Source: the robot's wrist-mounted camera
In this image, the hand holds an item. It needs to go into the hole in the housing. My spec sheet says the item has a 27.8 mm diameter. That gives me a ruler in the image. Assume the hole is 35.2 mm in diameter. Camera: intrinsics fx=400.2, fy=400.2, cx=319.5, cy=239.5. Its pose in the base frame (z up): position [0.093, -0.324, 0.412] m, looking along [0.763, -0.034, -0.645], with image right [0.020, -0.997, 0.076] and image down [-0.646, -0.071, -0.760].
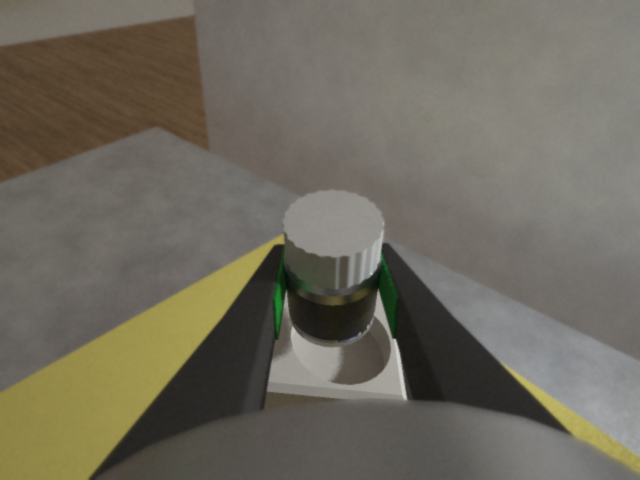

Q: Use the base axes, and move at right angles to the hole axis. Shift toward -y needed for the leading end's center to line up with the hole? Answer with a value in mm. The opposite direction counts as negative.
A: 5
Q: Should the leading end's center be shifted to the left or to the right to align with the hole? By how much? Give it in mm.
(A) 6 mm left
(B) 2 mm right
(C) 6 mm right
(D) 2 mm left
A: C
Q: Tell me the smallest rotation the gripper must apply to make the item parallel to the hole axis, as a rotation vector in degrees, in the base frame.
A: [9, 5, 0]
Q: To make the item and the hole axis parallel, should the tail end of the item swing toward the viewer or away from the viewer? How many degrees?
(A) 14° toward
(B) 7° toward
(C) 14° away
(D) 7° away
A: D
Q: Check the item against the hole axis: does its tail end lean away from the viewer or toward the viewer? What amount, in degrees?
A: 7° toward
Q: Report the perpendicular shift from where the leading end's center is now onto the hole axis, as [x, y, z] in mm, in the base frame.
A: [-1.0, -5.4, -0.4]
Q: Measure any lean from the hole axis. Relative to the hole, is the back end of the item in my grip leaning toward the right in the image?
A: No
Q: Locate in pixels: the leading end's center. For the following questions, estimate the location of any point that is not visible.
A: [331, 313]
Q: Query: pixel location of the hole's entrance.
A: [341, 338]
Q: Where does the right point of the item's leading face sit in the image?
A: [366, 321]
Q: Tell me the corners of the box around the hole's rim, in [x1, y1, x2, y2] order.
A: [291, 300, 390, 384]
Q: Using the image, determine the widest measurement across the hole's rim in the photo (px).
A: 102
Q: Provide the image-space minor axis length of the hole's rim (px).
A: 81
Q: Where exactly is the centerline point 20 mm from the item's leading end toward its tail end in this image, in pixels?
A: [332, 273]
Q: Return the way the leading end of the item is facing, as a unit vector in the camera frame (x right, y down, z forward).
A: [0.01, 0.72, 0.70]
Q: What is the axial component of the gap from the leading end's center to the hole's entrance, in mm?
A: 11
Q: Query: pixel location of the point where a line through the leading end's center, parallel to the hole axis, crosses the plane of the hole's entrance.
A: [325, 334]
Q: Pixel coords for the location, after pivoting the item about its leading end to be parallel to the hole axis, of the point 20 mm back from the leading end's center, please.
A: [342, 270]
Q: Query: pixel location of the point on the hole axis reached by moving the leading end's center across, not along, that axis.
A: [347, 317]
